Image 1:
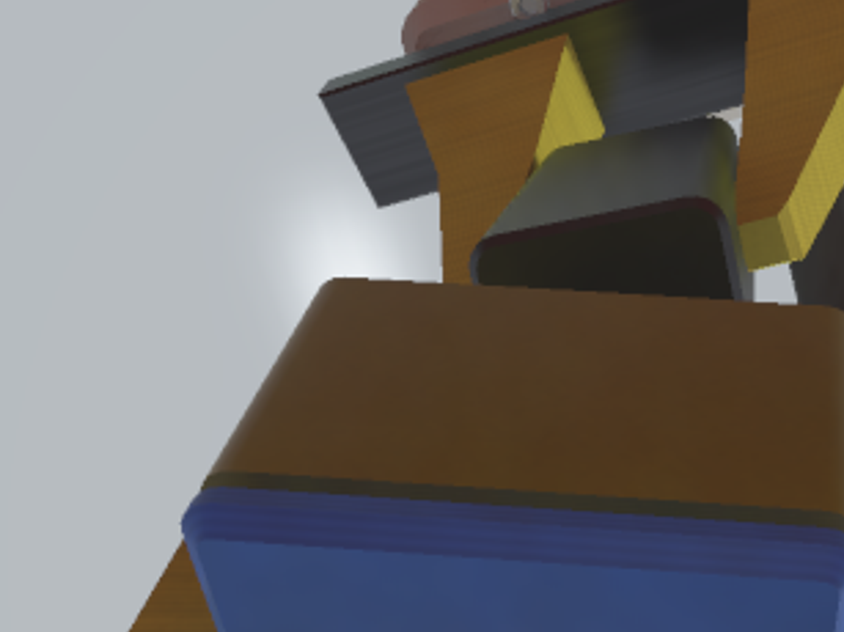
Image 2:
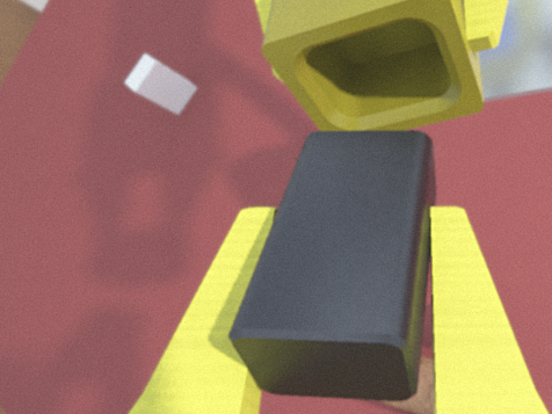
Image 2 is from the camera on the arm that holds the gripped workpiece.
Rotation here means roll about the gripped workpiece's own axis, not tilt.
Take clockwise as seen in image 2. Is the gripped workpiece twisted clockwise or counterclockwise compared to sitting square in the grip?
counterclockwise
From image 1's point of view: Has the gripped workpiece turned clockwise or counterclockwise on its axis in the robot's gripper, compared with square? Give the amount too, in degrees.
clockwise, 4.8 degrees
